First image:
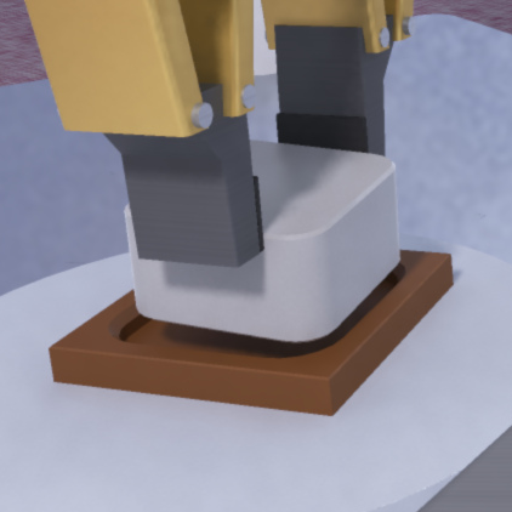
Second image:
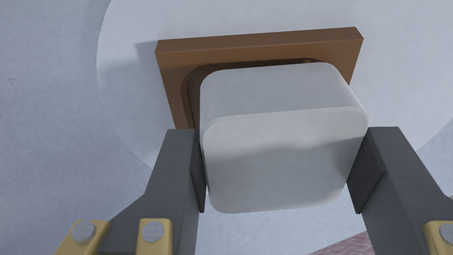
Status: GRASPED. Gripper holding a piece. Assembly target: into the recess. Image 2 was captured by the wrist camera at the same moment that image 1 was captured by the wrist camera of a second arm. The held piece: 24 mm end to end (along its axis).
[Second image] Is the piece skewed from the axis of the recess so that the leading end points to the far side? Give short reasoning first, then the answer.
Leading end at (267, 120)
20 mm back along its center line: (277, 161)
If it were straight, that would be at (274, 164)
The difference has a component of 1.8 px to the near side
At about 1.9 px/mm, that's 1.8 / 1.9 = 0.9 mm
Its rear end leans asin(0.9 / 20) = 3° that way, so its leading end points to the far side
Final answer: Yes
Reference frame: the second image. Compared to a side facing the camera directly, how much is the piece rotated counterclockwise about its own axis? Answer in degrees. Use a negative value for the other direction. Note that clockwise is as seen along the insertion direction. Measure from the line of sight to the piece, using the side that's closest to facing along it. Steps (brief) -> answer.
Across its leading end, its midline runs from (206, 125) to (327, 115)
Square to the camera, that would run from (209, 135) to (328, 104)
So it's rolled about 13° clockwise
Final answer: -13
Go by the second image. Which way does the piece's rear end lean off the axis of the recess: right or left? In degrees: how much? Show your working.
Leading end at (267, 120)
20 mm back along its center line: (277, 161)
If it were straight, that would be at (274, 164)
The difference has a component of 3.6 px right
At about 3.2 px/mm, that's 3.6 / 3.2 = 1.1 mm
Its rear end leans asin(1.1 / 20) = 3° that way, so its leading end points left
Final answer: 3° right
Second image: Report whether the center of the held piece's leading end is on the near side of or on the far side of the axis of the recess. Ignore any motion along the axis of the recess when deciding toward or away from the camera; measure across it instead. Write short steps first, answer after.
The second image: leading end at (267, 120), recess at (256, 121)
The first image: leading end at (273, 283), recess at (262, 296)
Let g be the gap along the axis, d the offset away from the second image's camera, and s the offset to the right in the second image
s ≈ 4.1 mm
In the second image it looks 0.2 mm out along the axis: 0.7 g + 0.71 d - 0.02 s = 0.2
In the first image it looks 2.6 mm across the axis (right is positive): -0.92 d - 0.4 s = 2.6
Solving: g = 5.1 mm, d = -4.6 mm
Final answer: Near side
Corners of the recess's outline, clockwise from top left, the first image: (98, 334), (221, 246), (411, 262), (312, 358)
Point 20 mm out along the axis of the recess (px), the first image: (253, 212)
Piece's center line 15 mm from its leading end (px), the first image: (267, 220)
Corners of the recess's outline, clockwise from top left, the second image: (181, 70), (335, 61), (311, 157), (200, 163)
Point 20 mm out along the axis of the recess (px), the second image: (261, 161)
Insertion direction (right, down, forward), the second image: [-0.01, -0.72, 0.70]
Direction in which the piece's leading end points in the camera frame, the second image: [-0.06, -0.68, 0.73]
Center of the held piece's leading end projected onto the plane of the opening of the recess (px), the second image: (265, 111)
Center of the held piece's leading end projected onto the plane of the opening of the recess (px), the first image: (275, 304)
